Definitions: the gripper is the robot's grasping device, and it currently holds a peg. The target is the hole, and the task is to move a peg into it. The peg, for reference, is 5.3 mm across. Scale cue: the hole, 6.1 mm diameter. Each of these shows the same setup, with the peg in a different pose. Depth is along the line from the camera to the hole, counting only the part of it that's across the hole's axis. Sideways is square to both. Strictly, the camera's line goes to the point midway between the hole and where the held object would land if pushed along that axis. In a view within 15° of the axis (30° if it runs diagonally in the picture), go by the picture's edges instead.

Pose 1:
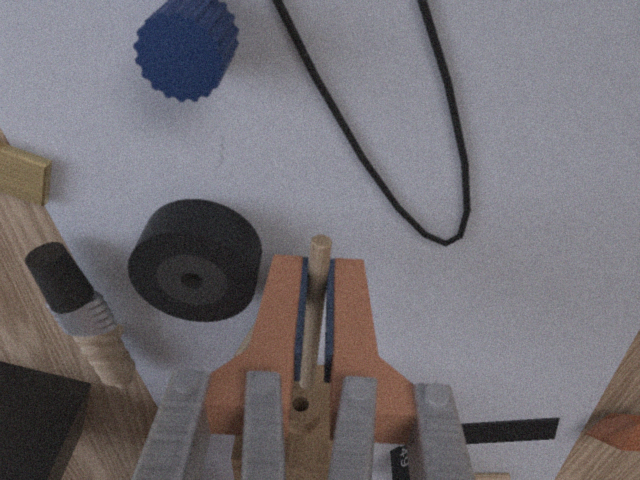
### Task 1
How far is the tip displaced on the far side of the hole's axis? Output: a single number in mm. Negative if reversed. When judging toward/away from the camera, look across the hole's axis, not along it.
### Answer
-3.8

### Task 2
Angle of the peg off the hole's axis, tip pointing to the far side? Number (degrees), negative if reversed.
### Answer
0.1

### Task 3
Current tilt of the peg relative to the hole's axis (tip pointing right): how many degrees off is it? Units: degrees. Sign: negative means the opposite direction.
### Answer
-2.0

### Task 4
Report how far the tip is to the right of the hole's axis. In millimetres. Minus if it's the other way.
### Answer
1.8
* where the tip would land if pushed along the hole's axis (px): (305, 413)

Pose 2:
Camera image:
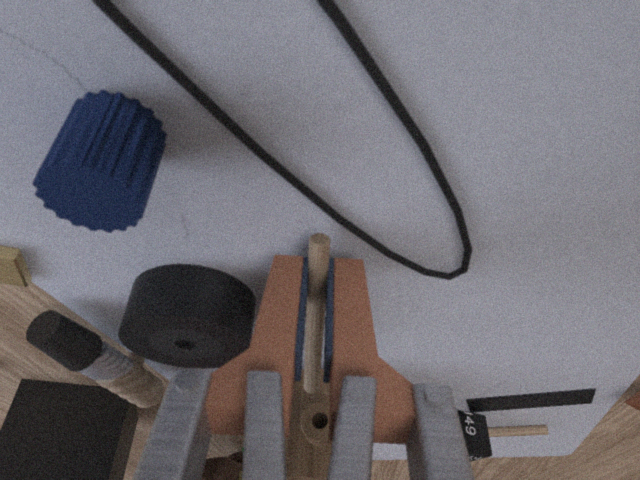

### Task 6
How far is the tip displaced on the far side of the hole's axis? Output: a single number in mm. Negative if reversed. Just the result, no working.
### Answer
2.9

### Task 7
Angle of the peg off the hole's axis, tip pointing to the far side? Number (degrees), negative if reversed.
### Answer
-10.8

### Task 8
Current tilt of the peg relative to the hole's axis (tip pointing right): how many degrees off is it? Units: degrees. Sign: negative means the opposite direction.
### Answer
-13.7

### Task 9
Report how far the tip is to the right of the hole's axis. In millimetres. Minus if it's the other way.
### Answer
1.5
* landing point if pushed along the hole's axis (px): (320, 411)

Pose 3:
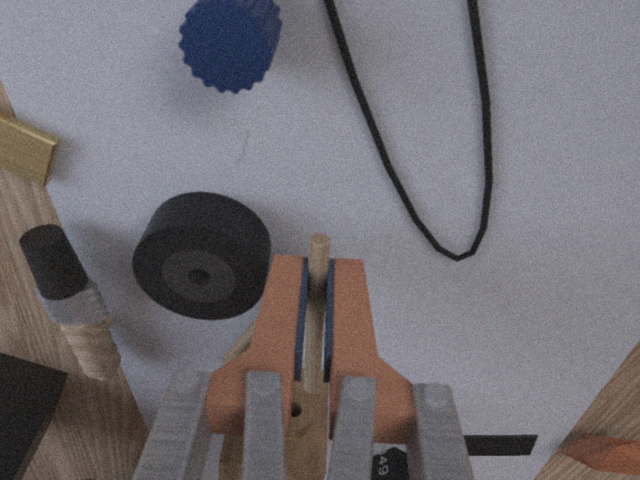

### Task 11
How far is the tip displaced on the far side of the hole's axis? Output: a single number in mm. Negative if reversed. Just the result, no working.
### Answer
-1.4

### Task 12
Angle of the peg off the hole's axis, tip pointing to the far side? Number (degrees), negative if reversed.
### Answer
-0.9

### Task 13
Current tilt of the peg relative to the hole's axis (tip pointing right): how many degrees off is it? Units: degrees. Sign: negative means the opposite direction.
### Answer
6.3

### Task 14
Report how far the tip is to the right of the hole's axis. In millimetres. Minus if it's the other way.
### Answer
4.4
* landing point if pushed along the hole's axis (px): (304, 415)

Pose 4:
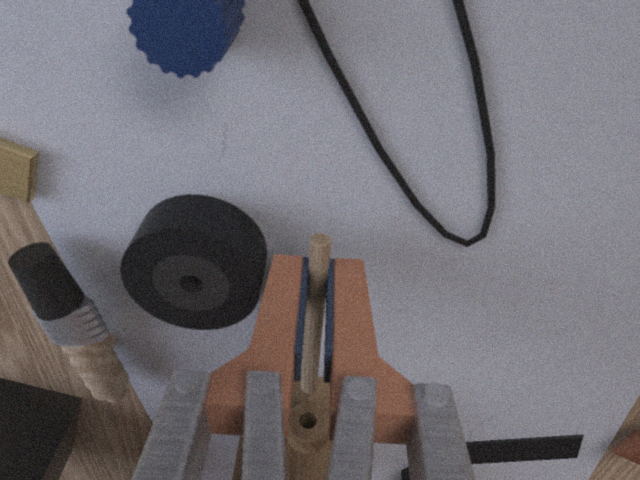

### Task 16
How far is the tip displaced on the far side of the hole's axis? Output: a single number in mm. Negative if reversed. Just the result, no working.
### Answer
5.4

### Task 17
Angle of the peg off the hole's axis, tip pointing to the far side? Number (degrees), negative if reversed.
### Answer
0.0

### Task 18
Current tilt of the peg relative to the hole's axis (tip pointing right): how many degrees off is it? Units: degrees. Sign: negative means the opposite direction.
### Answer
-1.1

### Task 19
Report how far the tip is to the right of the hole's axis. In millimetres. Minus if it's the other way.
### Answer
-0.3
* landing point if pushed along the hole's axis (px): (307, 405)

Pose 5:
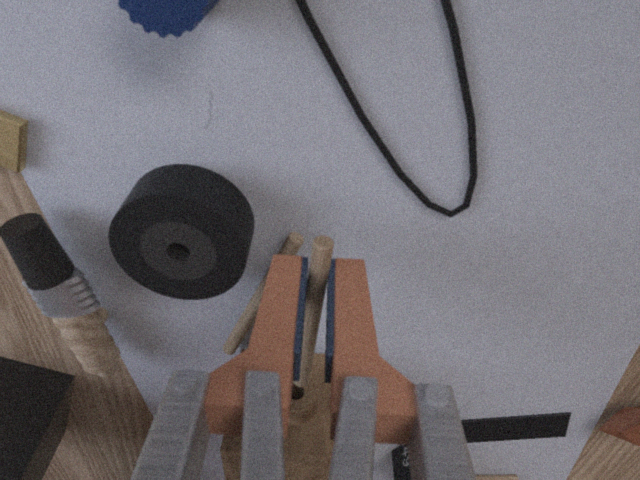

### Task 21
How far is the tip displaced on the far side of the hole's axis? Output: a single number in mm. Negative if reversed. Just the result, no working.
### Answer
0.5

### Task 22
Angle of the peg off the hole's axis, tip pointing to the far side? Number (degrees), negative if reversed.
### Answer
3.0

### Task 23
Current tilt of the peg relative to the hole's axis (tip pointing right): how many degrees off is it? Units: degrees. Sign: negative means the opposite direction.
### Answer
-4.1

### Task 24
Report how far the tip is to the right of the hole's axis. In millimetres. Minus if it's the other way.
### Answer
1.7
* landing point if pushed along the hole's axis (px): (300, 390)

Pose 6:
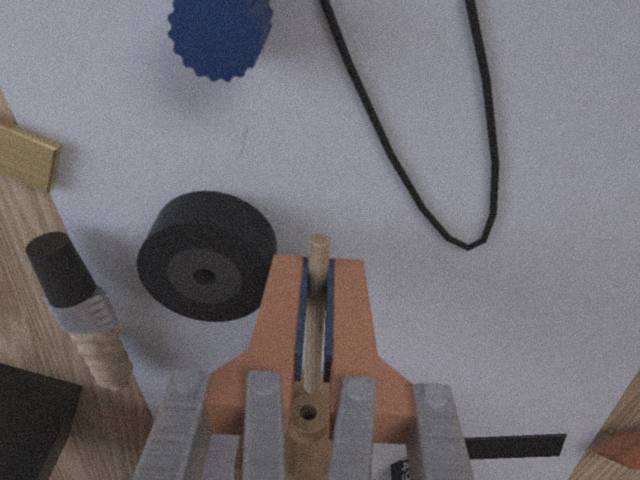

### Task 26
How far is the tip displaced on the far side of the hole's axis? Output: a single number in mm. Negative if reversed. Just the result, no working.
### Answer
0.3

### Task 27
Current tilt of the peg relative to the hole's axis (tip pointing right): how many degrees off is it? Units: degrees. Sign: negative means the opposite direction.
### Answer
2.6
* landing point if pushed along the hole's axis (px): (308, 411)

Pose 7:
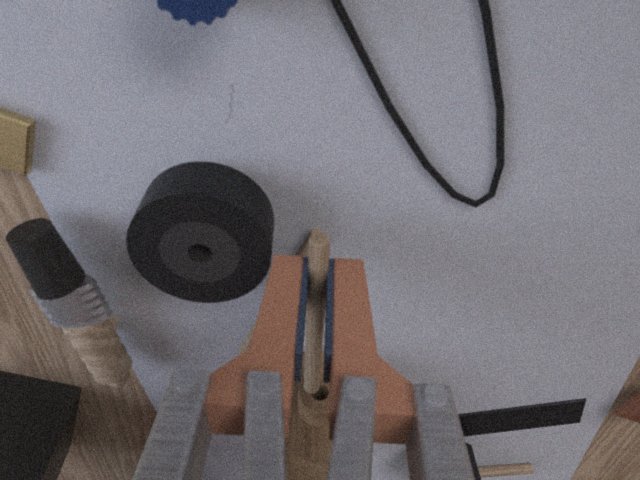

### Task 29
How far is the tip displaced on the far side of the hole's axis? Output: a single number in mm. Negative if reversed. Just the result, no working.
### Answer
0.4

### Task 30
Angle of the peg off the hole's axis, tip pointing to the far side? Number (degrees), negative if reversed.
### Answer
-0.1

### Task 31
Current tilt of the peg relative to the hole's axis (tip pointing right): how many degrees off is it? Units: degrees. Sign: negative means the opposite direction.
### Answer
-0.2

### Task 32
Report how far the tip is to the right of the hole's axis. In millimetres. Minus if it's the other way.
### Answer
-2.9
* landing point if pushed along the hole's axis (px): (311, 390)
